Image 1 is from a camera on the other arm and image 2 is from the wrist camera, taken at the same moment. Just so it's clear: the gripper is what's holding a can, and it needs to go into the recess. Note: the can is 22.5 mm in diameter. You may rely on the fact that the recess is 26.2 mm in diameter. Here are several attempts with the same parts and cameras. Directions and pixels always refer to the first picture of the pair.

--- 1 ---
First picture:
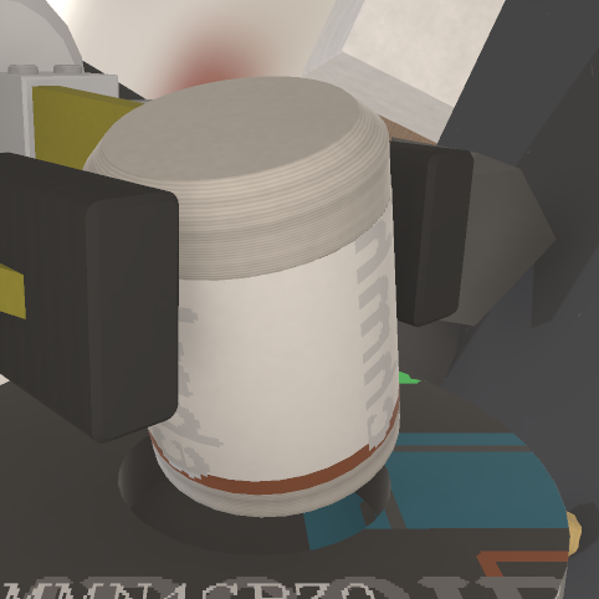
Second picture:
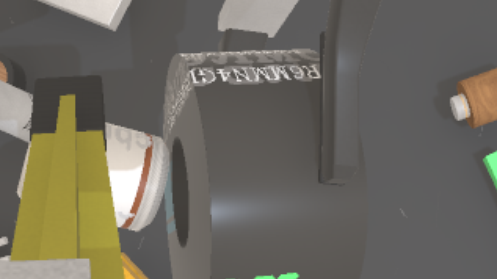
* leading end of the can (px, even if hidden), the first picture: [276, 433]
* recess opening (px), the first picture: [253, 470]

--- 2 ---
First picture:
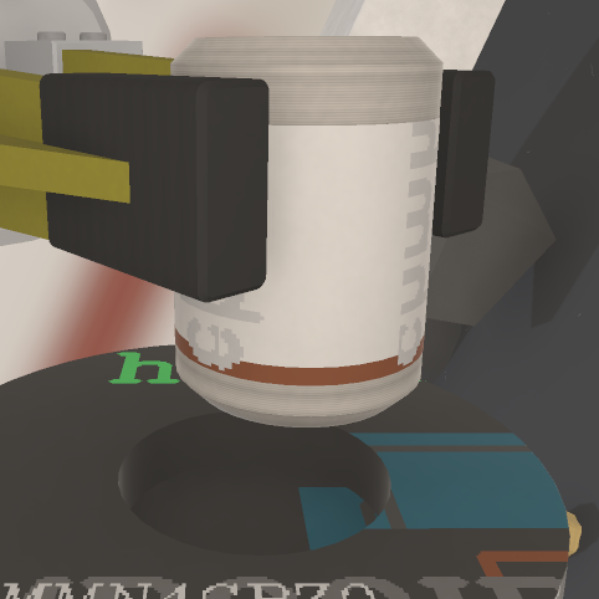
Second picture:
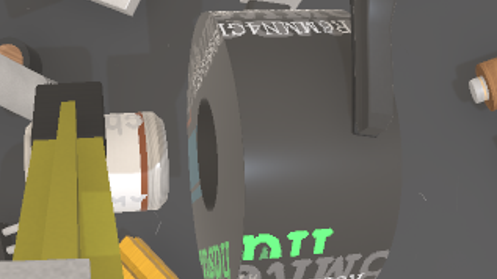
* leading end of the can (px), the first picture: [296, 381]
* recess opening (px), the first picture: [253, 470]

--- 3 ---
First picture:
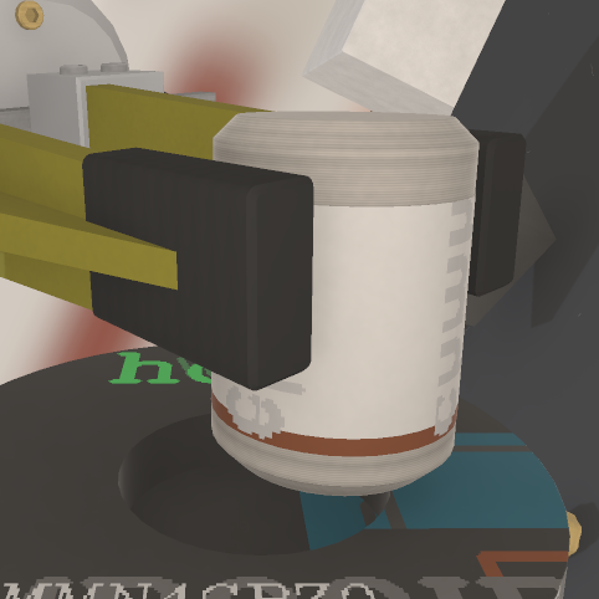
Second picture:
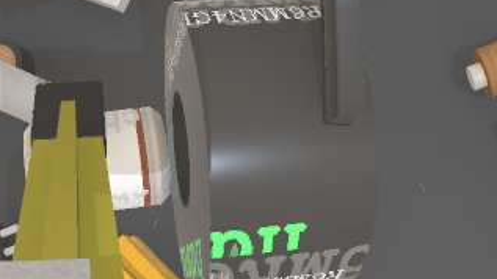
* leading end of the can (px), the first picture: [329, 445]
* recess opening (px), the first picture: [253, 470]

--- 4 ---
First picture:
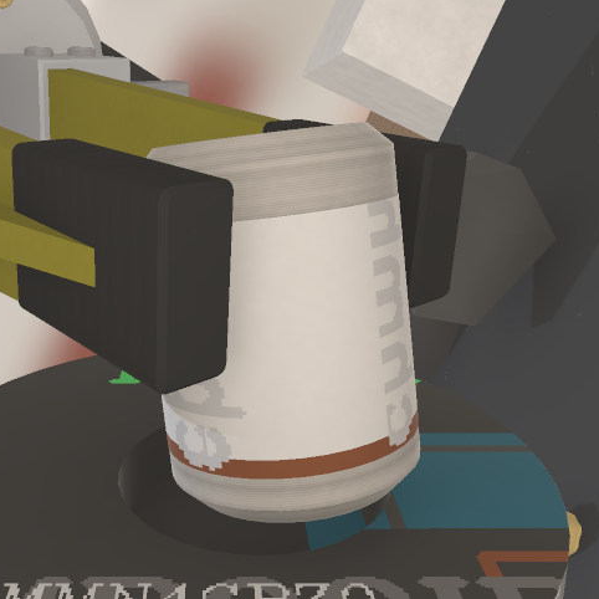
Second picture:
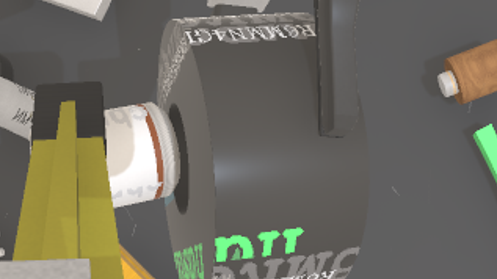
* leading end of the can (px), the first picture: [296, 474]
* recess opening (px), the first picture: [253, 470]
